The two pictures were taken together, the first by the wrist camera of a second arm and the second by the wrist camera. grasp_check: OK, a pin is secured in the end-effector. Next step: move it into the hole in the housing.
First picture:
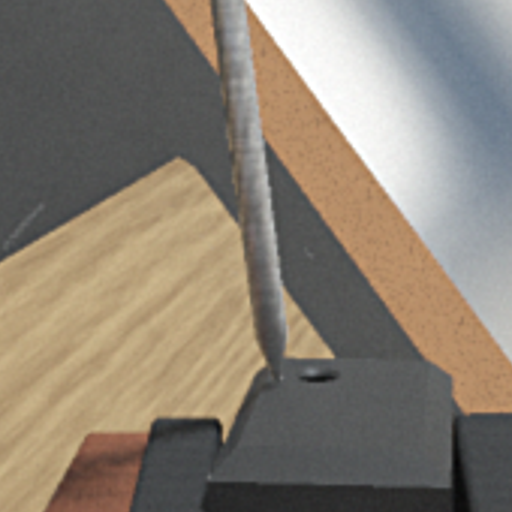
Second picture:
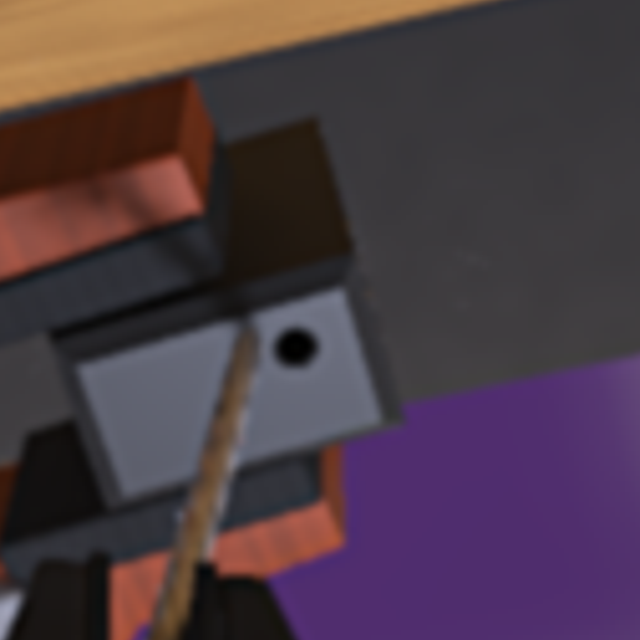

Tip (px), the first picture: (277, 382)
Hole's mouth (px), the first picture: (317, 375)
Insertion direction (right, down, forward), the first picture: [0.01, 1.00, 0.09]
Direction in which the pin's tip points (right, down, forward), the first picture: [0.12, 0.97, 0.23]
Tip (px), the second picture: (253, 328)
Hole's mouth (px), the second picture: (295, 348)
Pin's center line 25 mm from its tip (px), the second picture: (219, 452)
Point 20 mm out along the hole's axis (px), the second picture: (317, 457)
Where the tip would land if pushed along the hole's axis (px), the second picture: (253, 327)
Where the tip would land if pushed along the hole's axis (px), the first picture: (277, 384)
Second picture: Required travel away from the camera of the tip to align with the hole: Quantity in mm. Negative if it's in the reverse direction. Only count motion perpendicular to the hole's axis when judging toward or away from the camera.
3
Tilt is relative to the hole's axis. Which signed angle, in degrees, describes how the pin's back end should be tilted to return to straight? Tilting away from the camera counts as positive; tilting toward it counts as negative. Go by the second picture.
+5°
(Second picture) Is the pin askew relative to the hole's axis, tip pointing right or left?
Right
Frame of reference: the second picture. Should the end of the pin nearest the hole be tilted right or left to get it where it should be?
left
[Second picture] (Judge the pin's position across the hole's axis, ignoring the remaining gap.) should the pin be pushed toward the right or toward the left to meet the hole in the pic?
toward the right
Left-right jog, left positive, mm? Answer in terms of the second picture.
-3 mm
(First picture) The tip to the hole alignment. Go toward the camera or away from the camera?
Away
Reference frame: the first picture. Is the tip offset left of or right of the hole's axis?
Left
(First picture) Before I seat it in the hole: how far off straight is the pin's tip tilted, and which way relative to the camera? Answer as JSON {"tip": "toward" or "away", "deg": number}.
{"tip": "away", "deg": 8}
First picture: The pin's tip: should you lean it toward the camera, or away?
toward
